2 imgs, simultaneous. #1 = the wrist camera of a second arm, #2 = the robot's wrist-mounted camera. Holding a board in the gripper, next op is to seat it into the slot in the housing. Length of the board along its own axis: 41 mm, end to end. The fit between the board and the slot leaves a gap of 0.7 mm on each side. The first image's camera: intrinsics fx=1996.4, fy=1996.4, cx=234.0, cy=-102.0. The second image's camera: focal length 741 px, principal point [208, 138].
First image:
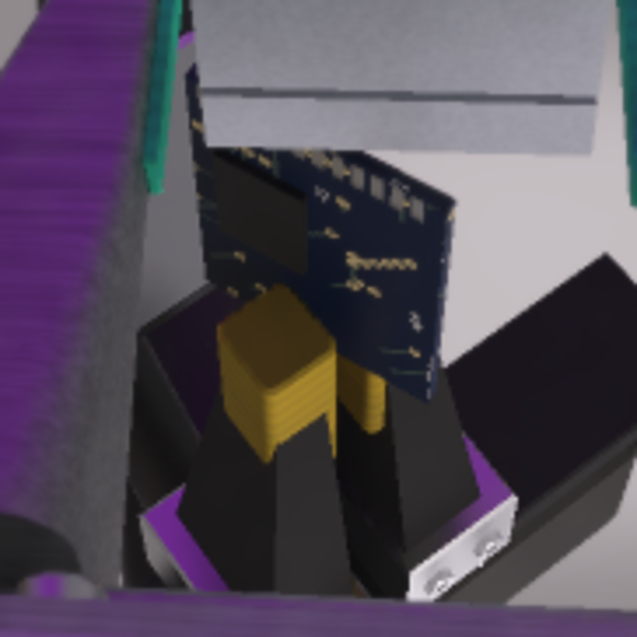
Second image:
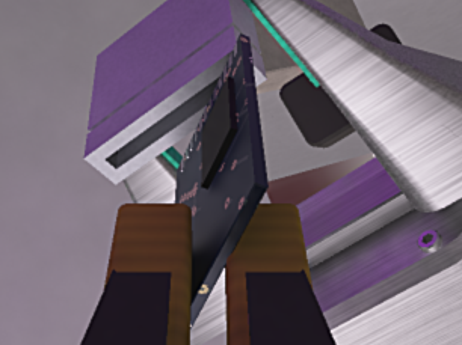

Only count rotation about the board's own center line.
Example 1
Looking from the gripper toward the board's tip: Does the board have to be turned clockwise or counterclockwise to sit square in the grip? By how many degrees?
counterclockwise, 22°
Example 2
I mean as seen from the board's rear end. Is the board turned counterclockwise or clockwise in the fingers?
clockwise
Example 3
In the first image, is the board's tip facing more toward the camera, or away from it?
toward
